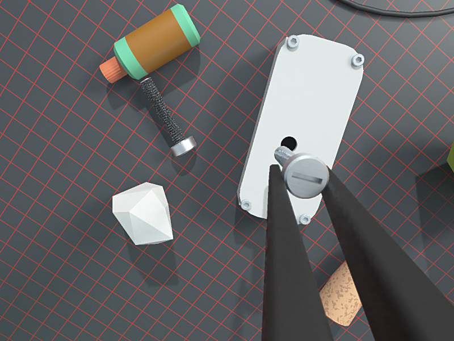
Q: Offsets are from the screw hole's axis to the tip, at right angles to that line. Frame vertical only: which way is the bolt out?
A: Toward the bottom

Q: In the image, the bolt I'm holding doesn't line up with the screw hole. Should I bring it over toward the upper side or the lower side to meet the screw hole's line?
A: upper

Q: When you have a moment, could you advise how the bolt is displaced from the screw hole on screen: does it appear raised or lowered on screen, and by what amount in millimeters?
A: Lowered, 1 mm

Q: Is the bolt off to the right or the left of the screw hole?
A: It's off to the left.
